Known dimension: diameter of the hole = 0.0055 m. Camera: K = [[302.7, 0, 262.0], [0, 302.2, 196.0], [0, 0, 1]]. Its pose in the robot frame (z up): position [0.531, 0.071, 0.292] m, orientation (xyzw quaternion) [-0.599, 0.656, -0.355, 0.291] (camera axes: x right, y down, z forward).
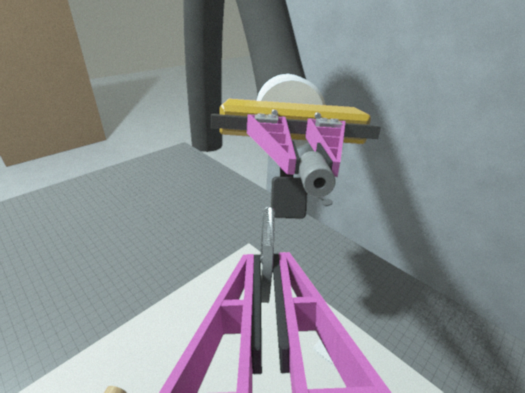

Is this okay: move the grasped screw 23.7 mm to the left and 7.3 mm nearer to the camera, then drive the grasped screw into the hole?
Not yet. That move goes the wrong way. Tilt the grasped screw's back end 2° to the right and 4° nearer to the camera, pivoting on its tip. Move the grasped screw 23.7 mm to the right and 7.3 mm nearer to the camera. Then guide it straight in.

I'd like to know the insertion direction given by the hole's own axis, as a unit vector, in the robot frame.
[0.97, -0.13, -0.20]

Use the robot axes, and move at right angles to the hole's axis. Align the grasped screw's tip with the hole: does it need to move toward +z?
yes

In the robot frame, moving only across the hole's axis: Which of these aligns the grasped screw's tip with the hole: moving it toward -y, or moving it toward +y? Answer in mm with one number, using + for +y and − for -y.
-21.0

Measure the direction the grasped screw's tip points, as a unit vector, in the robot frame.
[0.98, -0.15, -0.13]

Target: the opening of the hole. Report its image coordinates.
(319, 183)

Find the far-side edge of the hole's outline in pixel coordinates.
(320, 189)

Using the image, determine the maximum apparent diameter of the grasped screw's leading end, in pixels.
11

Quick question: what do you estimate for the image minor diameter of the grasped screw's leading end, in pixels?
9

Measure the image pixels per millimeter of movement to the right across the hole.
2.4

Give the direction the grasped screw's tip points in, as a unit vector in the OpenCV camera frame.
[0.04, -0.47, 0.88]

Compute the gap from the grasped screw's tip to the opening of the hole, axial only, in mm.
2.4

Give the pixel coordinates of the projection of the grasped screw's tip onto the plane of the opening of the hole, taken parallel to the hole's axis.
(268, 209)

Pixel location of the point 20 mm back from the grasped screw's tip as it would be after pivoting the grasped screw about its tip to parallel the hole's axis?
(269, 235)
